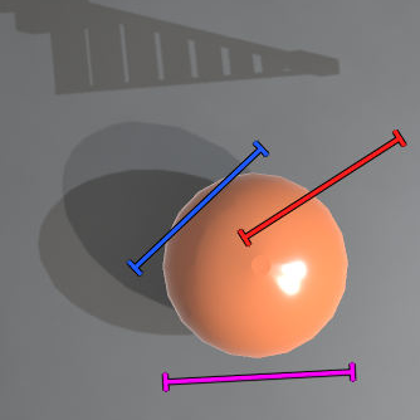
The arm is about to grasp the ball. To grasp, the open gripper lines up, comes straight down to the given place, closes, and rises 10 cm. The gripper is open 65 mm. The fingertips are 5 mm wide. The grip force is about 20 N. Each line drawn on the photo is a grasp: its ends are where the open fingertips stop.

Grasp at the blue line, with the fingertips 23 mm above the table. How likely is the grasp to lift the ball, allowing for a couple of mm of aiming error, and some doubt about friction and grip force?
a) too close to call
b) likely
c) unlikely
c
